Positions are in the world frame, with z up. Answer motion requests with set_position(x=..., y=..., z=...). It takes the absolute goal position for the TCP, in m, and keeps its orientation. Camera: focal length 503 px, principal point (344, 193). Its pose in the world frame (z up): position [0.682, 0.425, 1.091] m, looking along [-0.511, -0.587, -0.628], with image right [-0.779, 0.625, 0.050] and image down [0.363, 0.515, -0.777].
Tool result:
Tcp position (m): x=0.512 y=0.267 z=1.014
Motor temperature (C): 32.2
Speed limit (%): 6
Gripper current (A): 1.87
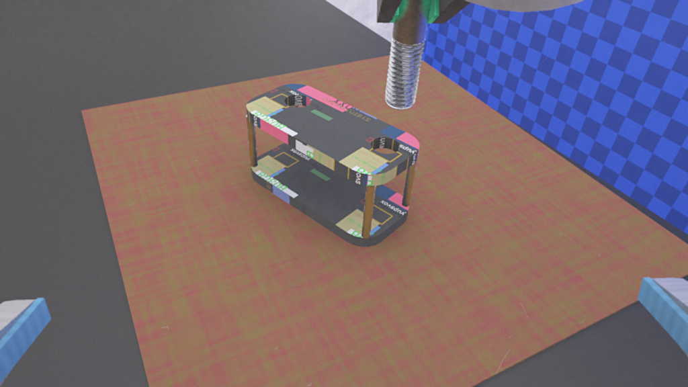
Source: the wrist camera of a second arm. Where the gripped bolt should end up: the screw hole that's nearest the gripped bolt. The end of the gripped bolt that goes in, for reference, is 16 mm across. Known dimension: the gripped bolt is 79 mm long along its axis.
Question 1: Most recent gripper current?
1.87 A
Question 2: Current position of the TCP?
x=0.512 y=0.267 z=1.014
